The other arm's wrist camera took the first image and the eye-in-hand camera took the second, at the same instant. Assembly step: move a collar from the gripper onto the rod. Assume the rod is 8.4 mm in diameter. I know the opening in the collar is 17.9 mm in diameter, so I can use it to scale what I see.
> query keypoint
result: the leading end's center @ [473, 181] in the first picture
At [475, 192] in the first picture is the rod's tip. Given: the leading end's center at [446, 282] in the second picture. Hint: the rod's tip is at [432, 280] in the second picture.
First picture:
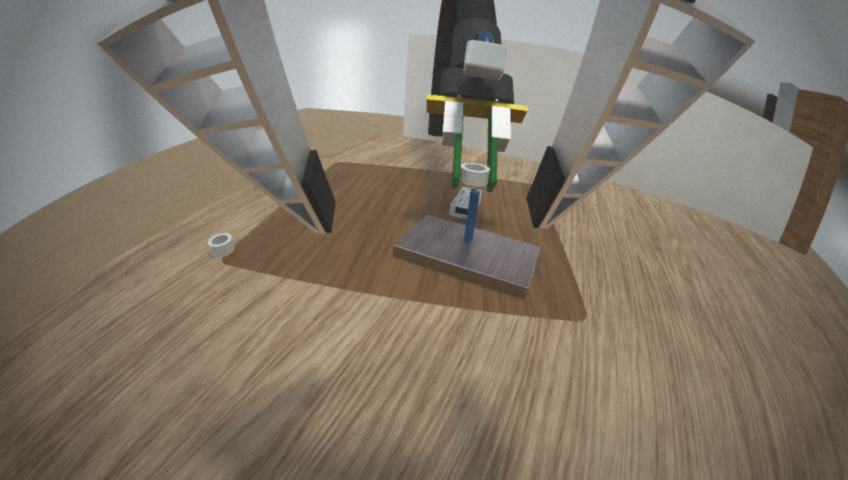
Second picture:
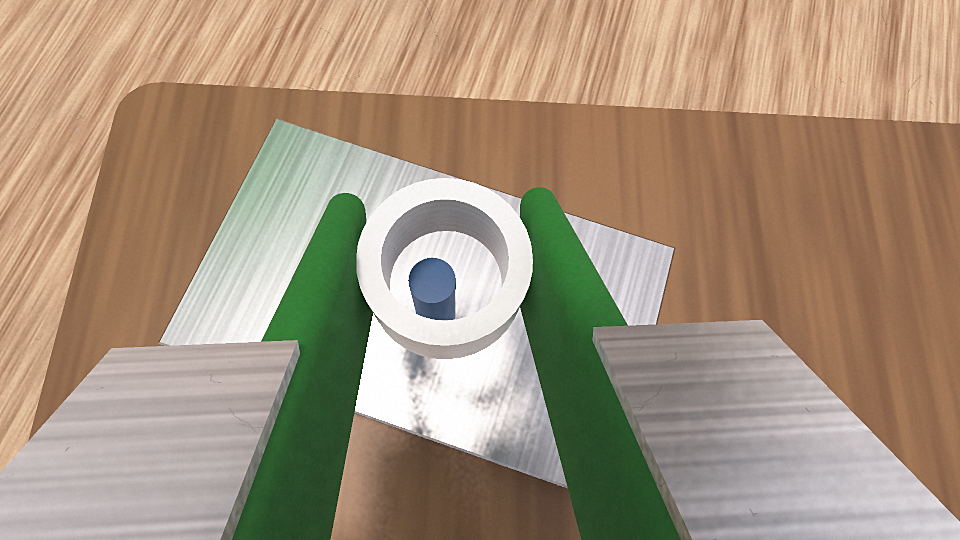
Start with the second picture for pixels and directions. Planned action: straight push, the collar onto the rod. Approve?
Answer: Yes. It's lined up and straight, so guide it straight on.
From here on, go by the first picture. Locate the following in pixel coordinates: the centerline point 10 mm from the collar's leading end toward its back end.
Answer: [474, 170]
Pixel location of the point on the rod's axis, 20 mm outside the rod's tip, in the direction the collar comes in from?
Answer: [478, 169]
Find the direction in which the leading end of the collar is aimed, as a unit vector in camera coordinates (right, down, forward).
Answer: [-0.07, 0.86, 0.51]
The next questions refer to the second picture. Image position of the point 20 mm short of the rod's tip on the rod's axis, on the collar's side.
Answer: [427, 239]
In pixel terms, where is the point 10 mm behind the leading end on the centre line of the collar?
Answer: [445, 263]
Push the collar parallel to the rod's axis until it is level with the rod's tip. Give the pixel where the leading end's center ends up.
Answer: [446, 296]
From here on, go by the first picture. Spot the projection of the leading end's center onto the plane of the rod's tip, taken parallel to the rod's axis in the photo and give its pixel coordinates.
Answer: [472, 190]
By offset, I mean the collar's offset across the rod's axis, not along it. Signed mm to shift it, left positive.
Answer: -2.8 mm
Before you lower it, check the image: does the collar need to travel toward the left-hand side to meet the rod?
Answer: No
